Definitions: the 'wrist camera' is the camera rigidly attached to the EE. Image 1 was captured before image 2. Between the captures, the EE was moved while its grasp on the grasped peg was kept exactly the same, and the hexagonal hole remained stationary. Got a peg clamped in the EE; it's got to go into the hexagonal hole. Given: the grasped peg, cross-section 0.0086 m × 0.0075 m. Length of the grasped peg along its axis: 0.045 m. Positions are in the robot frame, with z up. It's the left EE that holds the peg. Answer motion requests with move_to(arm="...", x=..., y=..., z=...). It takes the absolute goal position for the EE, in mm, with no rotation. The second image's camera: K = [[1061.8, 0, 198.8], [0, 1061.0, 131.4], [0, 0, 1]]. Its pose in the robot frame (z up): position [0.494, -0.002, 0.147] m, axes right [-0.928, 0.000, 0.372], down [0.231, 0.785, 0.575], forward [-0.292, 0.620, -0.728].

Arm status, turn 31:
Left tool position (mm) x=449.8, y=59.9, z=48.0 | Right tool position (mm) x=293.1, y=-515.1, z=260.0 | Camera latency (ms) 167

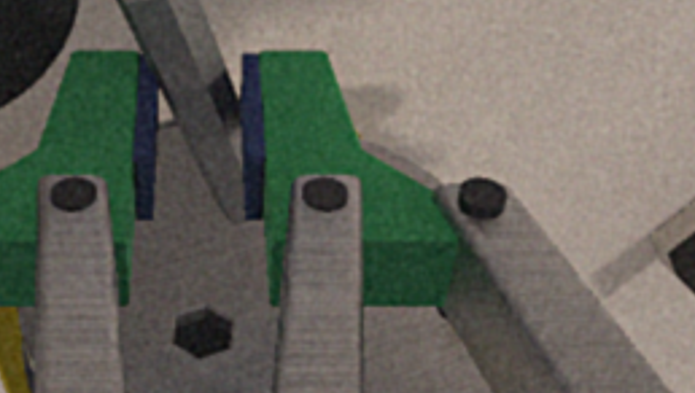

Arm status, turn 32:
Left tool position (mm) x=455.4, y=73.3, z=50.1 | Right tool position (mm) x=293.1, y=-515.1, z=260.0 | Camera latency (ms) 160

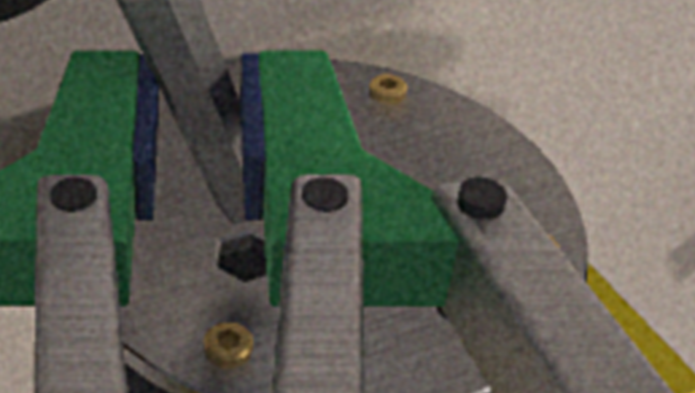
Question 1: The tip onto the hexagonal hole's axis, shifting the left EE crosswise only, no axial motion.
move_to(arm="left", x=454.6, y=73.3, z=49.6)
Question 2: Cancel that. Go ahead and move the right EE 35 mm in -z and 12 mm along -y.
move_to(arm="right", x=293.1, y=-527.1, z=225.0)
